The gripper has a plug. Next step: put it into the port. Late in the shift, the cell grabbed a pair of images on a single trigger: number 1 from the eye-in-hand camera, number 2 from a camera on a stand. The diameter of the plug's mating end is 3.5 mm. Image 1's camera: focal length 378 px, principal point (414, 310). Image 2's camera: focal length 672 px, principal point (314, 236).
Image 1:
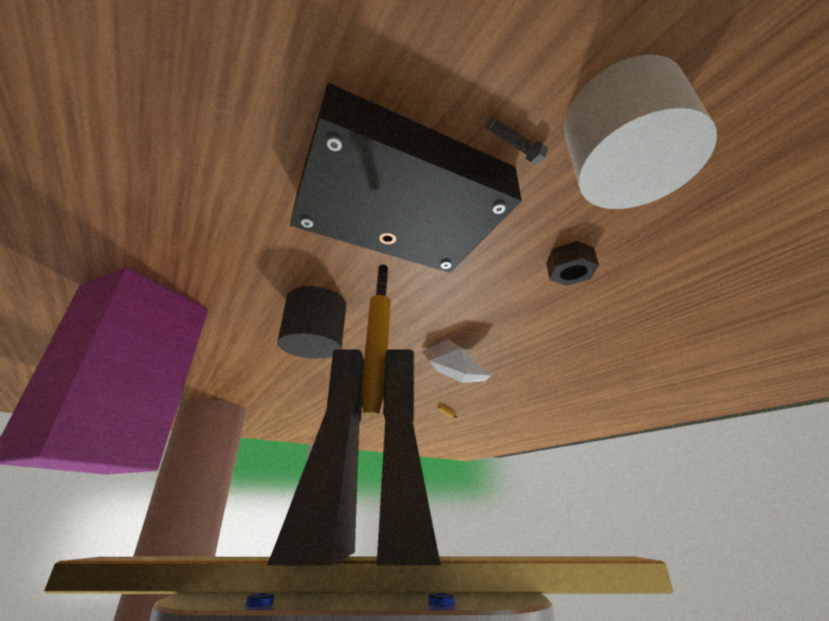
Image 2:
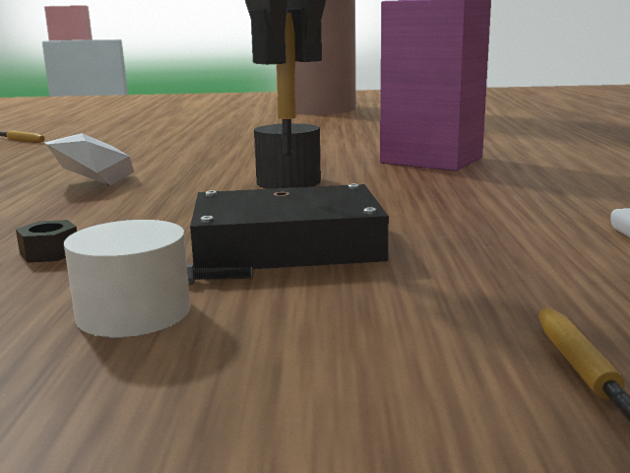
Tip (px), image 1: (383, 266)
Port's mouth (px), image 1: (387, 238)
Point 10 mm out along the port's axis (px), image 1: (386, 259)
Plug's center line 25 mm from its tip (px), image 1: (378, 330)
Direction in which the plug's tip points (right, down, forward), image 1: [0.03, -0.87, 0.49]
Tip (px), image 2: (287, 154)
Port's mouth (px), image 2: (281, 193)
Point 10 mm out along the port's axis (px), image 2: (280, 169)
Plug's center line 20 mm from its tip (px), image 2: (286, 101)
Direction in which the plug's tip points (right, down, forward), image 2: [0.00, 0.95, 0.30]
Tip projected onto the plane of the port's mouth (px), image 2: (288, 196)
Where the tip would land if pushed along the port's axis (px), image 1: (385, 230)
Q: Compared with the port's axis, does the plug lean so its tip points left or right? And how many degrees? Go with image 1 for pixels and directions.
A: 1 degree right
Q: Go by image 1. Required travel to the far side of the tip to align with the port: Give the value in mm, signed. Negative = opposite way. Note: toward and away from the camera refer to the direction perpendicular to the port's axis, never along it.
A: 5
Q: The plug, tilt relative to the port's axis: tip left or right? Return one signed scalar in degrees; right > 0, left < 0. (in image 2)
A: -1
